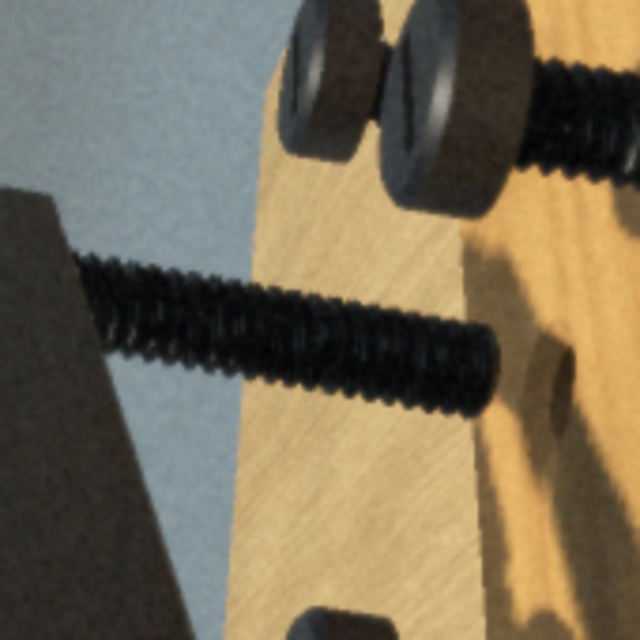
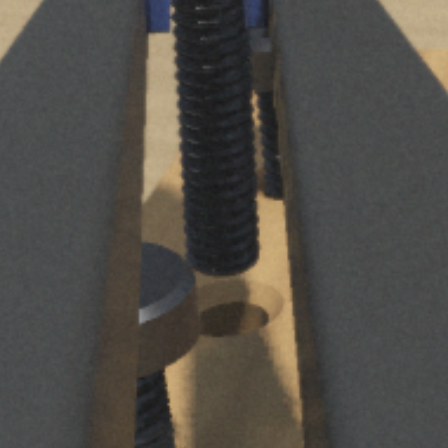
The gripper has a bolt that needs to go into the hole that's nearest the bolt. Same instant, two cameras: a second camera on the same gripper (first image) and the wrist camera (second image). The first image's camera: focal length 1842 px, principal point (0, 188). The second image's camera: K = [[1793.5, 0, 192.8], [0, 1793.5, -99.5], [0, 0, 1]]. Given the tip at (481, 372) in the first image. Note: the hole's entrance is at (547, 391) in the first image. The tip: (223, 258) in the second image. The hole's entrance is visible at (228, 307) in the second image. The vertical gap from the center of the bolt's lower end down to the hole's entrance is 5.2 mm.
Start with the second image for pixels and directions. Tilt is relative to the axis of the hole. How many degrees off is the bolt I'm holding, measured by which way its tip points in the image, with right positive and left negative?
-4°
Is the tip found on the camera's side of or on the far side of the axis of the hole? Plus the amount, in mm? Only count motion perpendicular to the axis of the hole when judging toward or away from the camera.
1 mm to the far side
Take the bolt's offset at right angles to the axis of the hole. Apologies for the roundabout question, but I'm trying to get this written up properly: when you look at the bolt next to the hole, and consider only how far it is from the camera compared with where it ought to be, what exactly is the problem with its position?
It's too far from the camera
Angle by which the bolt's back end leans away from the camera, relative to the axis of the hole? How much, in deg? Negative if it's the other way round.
-4
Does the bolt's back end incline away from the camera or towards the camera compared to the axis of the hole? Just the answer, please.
towards
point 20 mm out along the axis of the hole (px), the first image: (297, 350)
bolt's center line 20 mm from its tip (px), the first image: (238, 329)
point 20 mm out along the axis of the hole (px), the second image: (206, 133)
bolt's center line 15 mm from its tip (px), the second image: (216, 131)
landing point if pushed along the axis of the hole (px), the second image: (228, 302)
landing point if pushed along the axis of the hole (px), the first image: (545, 383)
